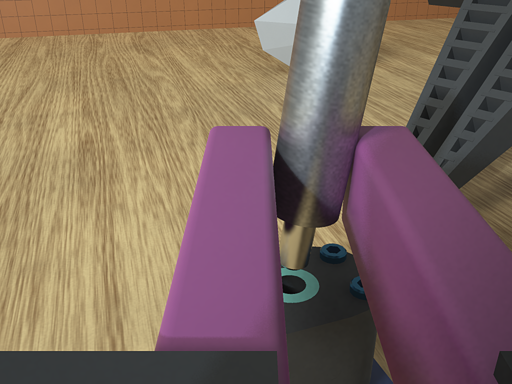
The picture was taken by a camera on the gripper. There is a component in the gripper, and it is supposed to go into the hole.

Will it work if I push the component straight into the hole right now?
Not yet. Swing the component's top 8° left, pivoting on its tip. Shift the component 3.4 mm farther from the camera. Then slide it straight in.

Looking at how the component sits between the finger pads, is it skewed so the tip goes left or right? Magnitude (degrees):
left, 8°
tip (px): (291, 264)
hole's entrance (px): (290, 284)
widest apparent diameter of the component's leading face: 22 px
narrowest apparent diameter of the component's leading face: 12 px
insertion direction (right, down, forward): [0.00, 0.90, 0.44]
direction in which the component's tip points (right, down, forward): [-0.14, 0.89, 0.44]
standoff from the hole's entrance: 6.9 mm
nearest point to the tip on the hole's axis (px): (291, 253)
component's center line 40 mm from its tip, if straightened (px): (300, 24)
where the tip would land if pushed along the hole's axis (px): (290, 295)
